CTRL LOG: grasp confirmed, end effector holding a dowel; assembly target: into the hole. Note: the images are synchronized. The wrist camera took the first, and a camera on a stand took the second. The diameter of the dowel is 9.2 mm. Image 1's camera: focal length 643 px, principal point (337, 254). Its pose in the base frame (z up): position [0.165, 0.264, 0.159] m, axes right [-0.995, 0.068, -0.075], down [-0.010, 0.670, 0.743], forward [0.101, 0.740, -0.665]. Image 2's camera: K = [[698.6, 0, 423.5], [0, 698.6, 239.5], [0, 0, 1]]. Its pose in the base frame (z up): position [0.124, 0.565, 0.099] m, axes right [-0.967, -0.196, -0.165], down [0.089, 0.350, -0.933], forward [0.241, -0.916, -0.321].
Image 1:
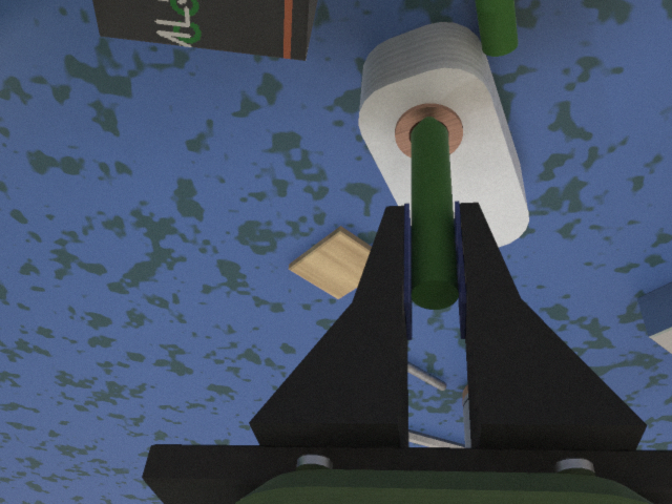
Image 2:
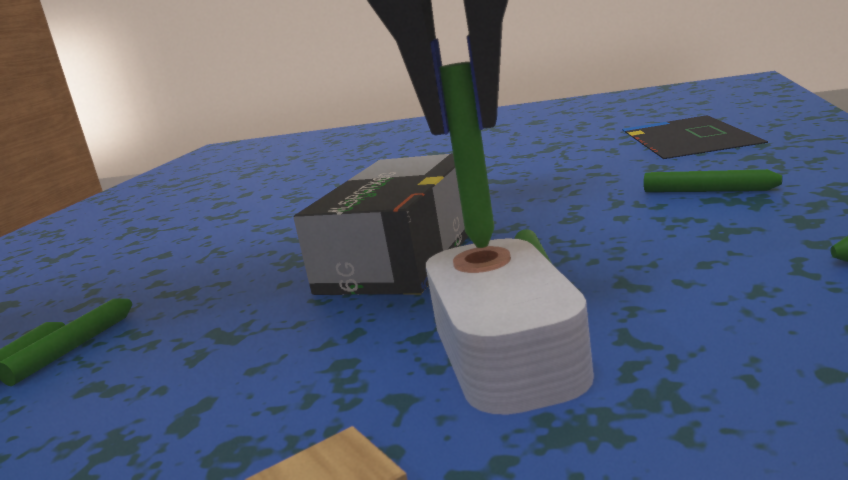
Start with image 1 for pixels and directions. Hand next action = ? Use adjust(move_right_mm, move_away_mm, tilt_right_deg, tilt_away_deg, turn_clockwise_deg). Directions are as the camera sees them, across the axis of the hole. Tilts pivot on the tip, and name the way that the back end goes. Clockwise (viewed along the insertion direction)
adjust(-0.2, 5.2, 0, 0, 0)
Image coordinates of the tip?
(429, 122)
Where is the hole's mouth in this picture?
(428, 135)
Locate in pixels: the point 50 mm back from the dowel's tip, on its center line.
(434, 273)
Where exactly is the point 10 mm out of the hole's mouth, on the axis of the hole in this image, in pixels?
(429, 160)
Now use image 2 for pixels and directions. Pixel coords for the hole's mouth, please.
(481, 256)
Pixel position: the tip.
(482, 245)
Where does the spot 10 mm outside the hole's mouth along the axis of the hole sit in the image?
(476, 225)
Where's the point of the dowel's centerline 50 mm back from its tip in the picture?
(458, 84)
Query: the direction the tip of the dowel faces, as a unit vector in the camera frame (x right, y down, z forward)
[0.17, 0.93, 0.32]
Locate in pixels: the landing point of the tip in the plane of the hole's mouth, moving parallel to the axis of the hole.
(483, 250)
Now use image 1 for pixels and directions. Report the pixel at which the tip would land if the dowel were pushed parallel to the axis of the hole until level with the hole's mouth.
(429, 118)
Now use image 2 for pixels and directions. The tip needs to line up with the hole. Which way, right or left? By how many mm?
Left, 1 mm
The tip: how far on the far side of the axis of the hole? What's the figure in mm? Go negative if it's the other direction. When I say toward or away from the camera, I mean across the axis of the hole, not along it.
5
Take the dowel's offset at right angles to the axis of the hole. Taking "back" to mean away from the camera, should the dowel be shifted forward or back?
forward
